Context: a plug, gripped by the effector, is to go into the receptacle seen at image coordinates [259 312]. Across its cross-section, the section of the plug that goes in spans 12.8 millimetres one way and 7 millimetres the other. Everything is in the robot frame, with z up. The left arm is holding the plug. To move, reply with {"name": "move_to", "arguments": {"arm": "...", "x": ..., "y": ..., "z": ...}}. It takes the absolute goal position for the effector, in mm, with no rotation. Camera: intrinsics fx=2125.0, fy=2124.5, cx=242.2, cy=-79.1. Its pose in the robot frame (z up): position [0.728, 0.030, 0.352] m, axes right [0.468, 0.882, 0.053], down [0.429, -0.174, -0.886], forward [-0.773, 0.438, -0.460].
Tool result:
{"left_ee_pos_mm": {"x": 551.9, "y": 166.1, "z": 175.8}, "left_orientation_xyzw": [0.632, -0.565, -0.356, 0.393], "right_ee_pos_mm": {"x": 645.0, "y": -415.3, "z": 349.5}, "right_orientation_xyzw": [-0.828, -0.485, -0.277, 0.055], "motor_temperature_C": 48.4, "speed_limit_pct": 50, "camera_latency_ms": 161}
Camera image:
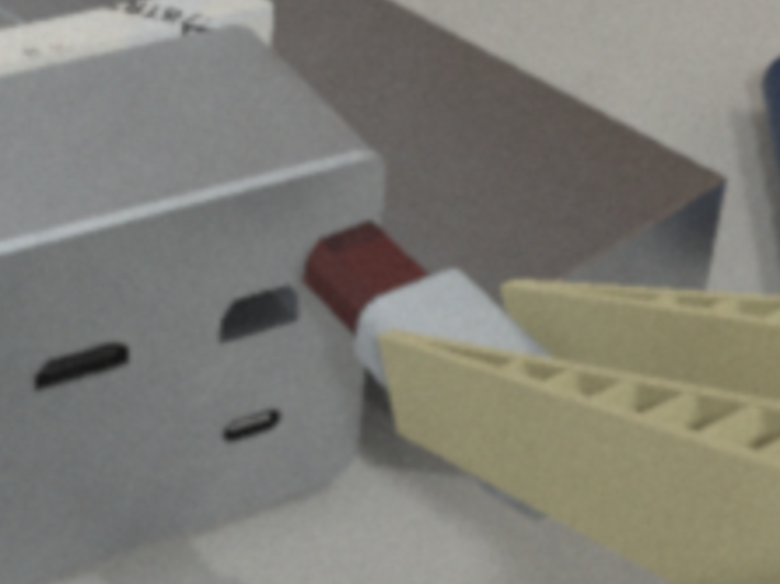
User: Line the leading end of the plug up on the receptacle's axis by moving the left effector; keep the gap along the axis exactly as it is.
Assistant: {"name": "move_to", "arguments": {"arm": "left", "x": 551.9, "y": 159.0, "z": 160.5}}
